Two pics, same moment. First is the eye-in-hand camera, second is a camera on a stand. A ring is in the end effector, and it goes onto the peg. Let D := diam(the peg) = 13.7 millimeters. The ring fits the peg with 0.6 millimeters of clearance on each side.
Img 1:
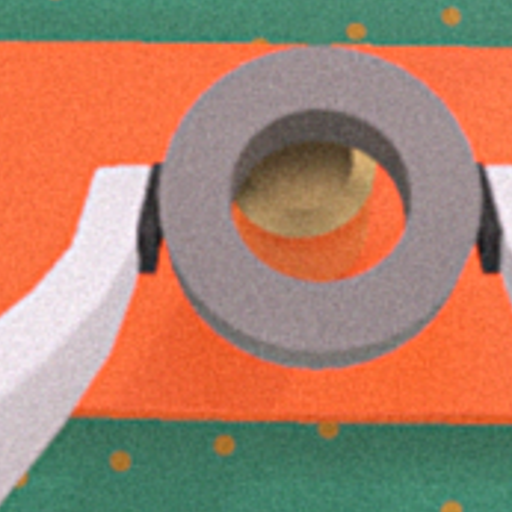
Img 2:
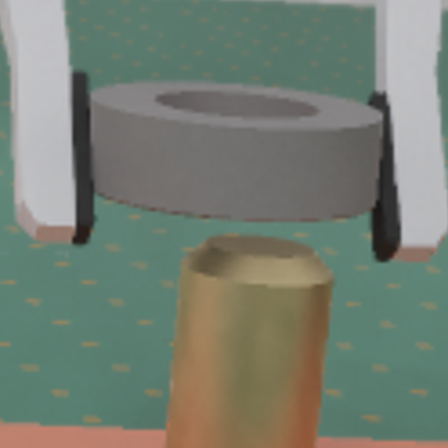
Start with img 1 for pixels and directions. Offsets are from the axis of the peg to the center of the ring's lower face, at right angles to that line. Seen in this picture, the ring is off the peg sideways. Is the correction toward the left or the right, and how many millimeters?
Toward the left, 1.6 mm
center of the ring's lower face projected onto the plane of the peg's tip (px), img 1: (317, 231)
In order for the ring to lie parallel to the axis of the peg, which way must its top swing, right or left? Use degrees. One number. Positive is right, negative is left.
-1
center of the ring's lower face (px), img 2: (230, 194)
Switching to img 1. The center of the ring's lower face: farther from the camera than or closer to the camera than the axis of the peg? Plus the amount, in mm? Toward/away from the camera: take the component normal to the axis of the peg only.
6.9 mm closer
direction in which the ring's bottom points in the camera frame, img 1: [-0.01, 0.35, 0.94]
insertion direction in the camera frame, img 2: [-0.10, 0.93, 0.34]
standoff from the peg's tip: 3.1 mm
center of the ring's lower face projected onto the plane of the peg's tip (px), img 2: (227, 229)
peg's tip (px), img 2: (260, 245)
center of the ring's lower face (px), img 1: (317, 221)
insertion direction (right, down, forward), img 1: [0.01, 0.36, 0.93]
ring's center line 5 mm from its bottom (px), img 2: (234, 137)
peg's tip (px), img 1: (299, 158)
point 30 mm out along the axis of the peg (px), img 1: (298, 22)
